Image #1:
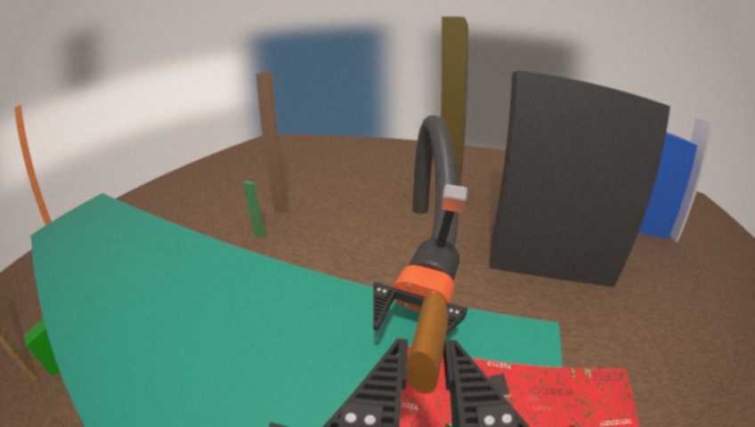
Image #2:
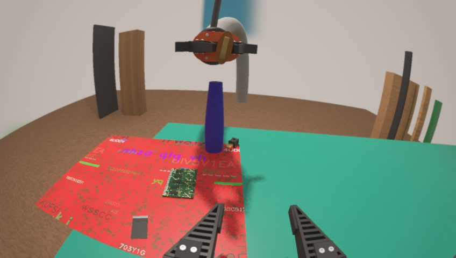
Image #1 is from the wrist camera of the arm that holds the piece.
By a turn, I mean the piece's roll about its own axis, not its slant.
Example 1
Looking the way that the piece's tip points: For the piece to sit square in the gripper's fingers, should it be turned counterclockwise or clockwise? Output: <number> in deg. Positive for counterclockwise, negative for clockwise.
-10

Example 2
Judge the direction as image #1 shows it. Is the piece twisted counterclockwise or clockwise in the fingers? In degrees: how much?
Counterclockwise, 10°

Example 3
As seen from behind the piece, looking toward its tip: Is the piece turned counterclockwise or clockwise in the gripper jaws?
Counterclockwise

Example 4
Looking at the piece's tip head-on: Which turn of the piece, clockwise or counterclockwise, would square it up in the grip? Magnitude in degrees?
Counterclockwise, 10°
